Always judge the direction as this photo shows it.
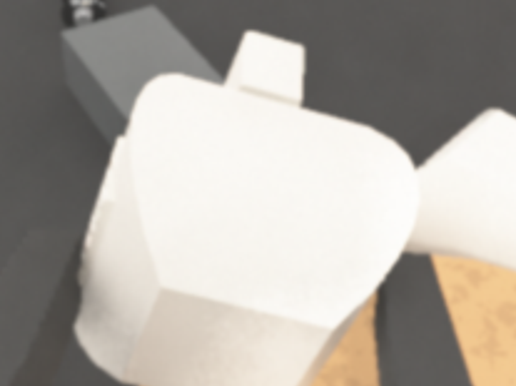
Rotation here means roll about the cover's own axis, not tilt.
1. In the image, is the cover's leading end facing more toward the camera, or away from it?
away
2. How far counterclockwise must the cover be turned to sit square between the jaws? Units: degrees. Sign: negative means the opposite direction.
17
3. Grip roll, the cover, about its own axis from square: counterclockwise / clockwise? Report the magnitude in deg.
clockwise, 17°
